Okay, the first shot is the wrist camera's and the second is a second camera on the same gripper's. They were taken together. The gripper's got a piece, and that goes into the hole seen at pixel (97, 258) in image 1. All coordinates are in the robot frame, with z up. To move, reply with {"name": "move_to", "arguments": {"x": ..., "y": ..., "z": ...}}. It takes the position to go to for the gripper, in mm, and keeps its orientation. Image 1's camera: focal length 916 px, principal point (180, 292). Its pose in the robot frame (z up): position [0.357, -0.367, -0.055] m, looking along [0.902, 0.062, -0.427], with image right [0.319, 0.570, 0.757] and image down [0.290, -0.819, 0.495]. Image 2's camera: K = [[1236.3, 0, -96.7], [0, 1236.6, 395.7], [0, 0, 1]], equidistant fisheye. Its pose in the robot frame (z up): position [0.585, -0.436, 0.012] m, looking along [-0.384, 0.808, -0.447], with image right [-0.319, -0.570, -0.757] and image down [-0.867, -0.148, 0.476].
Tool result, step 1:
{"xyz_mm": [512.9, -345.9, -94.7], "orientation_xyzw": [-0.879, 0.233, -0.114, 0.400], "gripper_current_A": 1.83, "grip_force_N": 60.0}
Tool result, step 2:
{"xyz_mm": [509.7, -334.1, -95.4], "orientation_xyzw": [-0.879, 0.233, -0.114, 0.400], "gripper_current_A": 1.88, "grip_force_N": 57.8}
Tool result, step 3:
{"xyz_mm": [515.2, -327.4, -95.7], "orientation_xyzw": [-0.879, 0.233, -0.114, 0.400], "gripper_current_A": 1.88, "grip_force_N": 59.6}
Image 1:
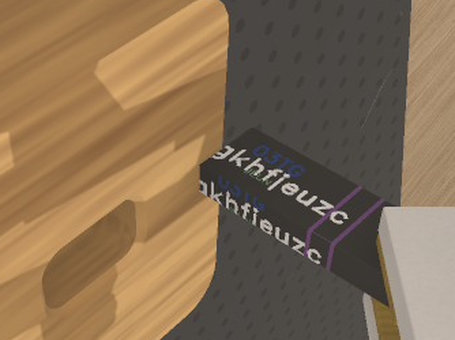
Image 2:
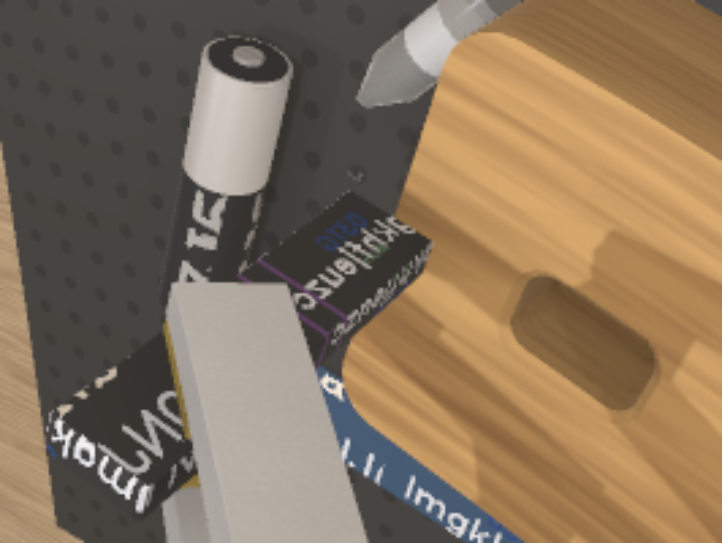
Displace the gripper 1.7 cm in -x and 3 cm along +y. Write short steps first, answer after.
Now at [515.2, -327.4, -95.7]
Move by [-17.0, 30.0, 0.0]
x: 515.2 - 17.0 = 498.2
y: -327.4 + 30.0 = -297.4
z: -95.7 + 0.0 = -95.7
Answer: {"name": "move_to", "arguments": {"x": 498.2, "y": -297.4, "z": -95.7}}
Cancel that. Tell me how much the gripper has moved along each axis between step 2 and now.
[5.5, 6.7, -0.3]
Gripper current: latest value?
1.88 A
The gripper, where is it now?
[515.2, -327.4, -95.7]
